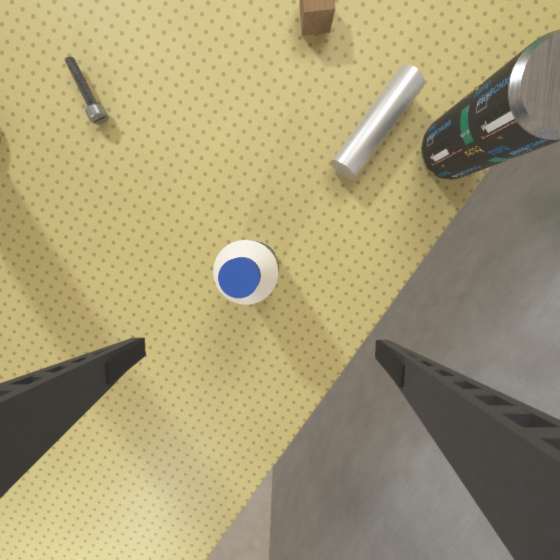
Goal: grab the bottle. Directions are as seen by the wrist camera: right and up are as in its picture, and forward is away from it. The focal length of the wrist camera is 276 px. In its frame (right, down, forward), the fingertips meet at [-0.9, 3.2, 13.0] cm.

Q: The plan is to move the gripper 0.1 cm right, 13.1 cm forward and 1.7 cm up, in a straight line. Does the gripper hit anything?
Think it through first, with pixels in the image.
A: Path of the gripper's tip: [260, 347] to [271, 295]
Height above the table: 18.7 cm to 5.5 cm
Nothing is in the way.
Answer: No
